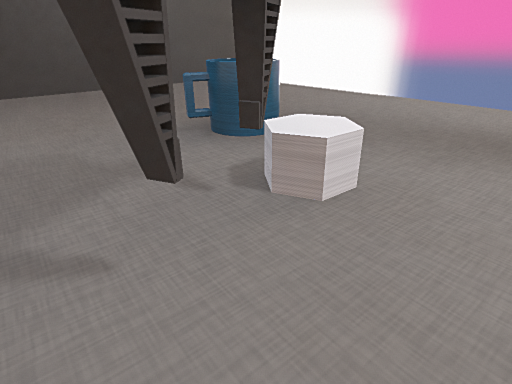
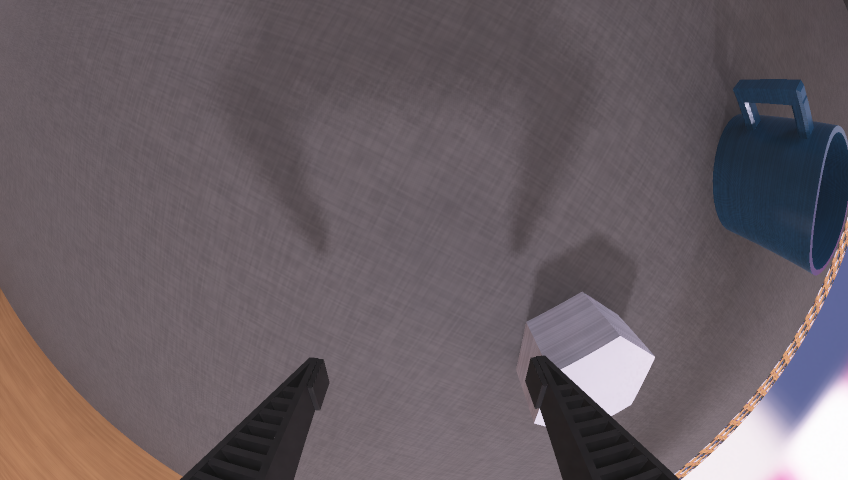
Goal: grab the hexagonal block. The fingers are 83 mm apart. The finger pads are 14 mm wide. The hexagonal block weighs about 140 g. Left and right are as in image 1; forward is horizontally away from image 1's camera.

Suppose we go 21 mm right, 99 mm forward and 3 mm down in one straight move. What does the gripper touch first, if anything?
Nothing
